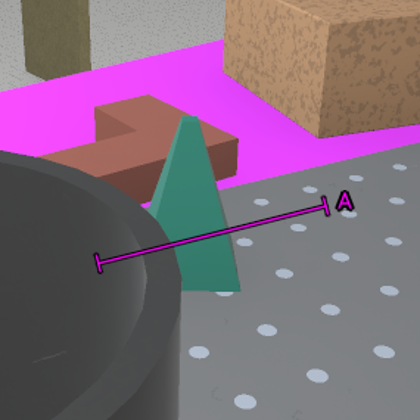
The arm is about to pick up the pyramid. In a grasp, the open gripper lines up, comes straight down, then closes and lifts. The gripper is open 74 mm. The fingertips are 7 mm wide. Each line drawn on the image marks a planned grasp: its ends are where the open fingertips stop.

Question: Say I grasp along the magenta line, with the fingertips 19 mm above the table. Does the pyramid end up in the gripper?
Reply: No.
